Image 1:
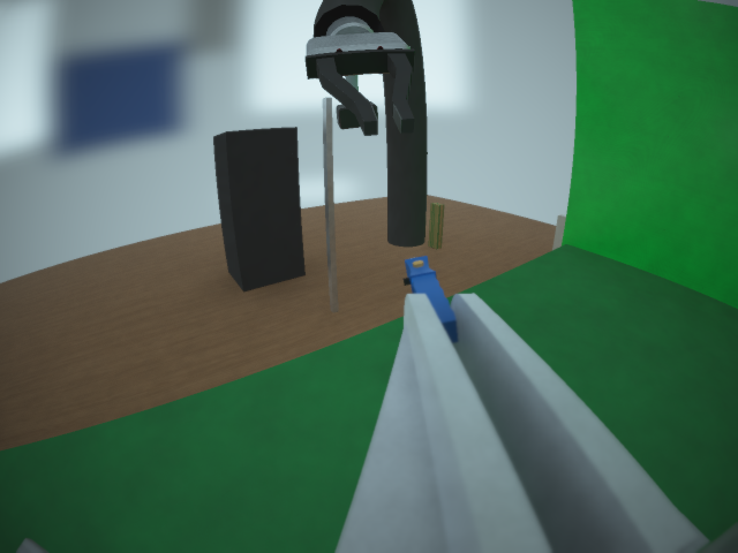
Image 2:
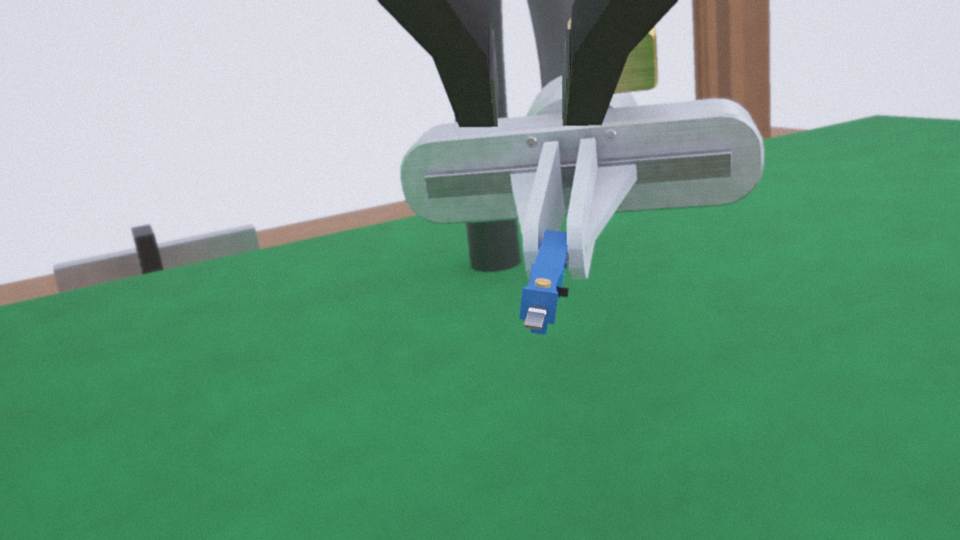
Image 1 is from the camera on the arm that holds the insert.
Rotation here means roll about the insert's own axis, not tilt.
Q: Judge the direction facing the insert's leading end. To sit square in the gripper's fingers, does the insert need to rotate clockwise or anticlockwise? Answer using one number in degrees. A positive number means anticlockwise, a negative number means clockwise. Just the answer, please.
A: 12

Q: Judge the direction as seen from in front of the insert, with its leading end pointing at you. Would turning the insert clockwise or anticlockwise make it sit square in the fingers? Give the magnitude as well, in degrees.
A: 12 deg anticlockwise

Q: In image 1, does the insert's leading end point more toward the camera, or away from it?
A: away
